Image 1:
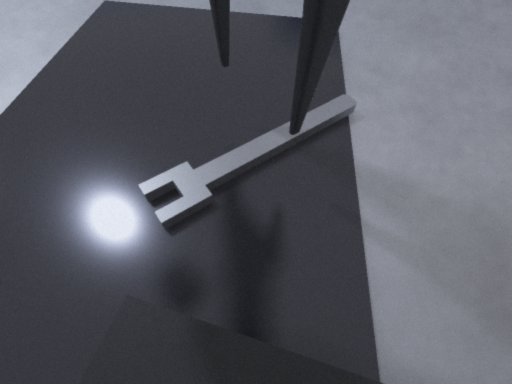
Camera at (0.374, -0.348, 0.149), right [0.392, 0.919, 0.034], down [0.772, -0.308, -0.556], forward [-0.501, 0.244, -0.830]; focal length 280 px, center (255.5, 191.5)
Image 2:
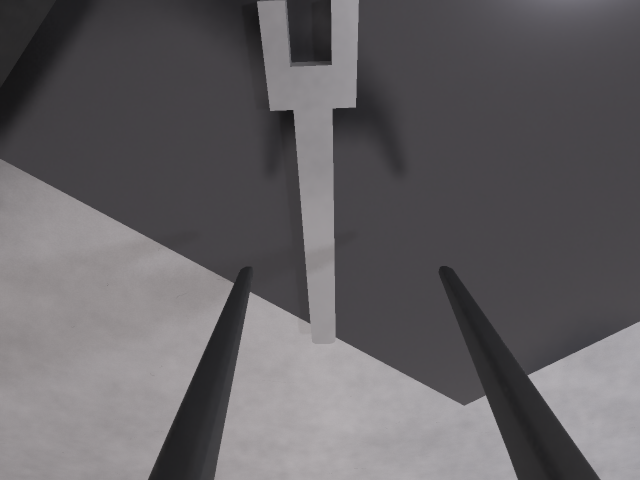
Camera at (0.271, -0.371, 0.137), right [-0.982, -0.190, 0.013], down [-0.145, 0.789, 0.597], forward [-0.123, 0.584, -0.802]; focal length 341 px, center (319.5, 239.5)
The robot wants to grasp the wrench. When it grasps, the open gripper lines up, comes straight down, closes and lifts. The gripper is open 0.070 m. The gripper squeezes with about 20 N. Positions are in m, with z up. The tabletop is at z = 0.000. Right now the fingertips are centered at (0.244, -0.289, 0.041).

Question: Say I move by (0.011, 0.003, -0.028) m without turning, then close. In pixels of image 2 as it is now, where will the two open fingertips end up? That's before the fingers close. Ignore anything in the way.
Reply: (236, 230) and (394, 230)

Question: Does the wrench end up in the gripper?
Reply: No

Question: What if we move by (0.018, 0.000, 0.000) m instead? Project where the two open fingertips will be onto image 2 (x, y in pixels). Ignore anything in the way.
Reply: (203, 263) and (393, 263)

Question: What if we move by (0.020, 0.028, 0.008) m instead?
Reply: (194, 328) and (370, 327)
